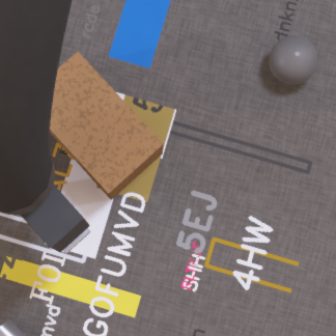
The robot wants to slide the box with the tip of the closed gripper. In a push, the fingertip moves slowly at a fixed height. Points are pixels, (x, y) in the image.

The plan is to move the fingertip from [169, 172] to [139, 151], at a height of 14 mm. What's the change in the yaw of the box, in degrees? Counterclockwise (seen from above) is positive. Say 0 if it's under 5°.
0
